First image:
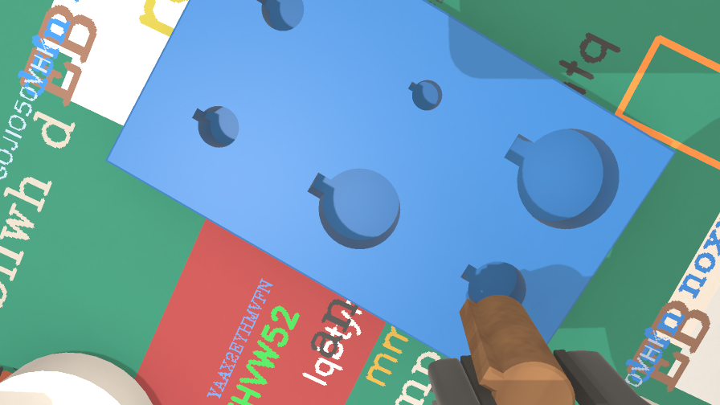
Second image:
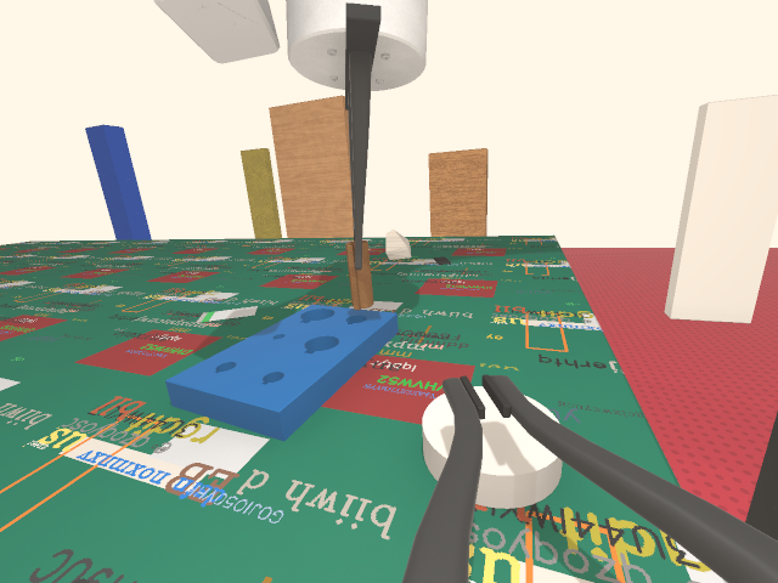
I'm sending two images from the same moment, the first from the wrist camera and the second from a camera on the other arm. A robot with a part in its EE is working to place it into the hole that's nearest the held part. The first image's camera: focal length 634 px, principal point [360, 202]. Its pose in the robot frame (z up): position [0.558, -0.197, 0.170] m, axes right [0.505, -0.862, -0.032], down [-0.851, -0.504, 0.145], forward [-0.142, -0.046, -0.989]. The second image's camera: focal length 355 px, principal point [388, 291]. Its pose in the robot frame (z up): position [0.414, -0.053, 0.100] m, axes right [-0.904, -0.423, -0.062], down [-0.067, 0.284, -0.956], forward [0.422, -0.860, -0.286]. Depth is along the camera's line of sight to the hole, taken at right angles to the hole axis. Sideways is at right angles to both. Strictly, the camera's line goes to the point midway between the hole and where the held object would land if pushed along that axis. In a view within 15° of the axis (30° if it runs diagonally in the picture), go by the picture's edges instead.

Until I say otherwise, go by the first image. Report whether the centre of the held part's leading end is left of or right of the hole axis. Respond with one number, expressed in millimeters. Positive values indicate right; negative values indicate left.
-4.0
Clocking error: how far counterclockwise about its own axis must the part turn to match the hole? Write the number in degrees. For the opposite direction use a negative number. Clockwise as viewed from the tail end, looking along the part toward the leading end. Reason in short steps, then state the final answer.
Across its leading end, its midline runs from [484, 346] to [511, 300]
Matched to the hole, that would run from [483, 345] to [512, 300]
So it's rolled about 2° counterclockwise
So: -2
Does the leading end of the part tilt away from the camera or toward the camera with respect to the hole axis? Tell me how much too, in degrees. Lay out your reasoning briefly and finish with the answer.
If it were straight, the part would be seen about 22° from end-on
It's seen about 20° from end-on
Its tail end leans 22 - 20 = 2° toward the camera, so its leading end points away from the camera
So: Away, 2°
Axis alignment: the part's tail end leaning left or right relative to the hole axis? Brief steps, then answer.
Leading end at [497, 323]
30 mm back along its center line: [520, 374]
If it were straight, that would be at [526, 376]
The difference has a component of 4.2 px left
At about 5.3 px/mm, that's 4.2 / 5.3 = 0.8 mm
Its tail end leans asin(0.8 / 30) = 2° that way, so its leading end points right
So: Left
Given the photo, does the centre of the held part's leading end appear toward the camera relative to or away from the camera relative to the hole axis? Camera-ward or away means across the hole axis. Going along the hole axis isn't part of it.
Away
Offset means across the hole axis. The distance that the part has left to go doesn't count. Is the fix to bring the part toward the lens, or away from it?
Toward the lens, 3.8 mm.
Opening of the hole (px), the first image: [497, 289]
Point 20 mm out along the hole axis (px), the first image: [513, 315]
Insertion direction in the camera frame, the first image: [0.03, -0.15, 0.99]
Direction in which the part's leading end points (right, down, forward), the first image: [0.07, -0.13, 0.99]
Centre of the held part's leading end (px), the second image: [363, 305]
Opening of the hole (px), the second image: [356, 319]
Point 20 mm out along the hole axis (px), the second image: [353, 290]
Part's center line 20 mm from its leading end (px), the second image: [360, 276]
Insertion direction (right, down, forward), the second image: [0.06, 0.96, 0.29]
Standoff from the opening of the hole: 10.0 mm
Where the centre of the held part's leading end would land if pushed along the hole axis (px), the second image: [364, 319]
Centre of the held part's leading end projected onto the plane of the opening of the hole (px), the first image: [490, 310]
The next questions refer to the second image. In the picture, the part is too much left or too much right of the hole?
Too much right
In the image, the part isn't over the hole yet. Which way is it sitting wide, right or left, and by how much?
Right, 5.3 mm
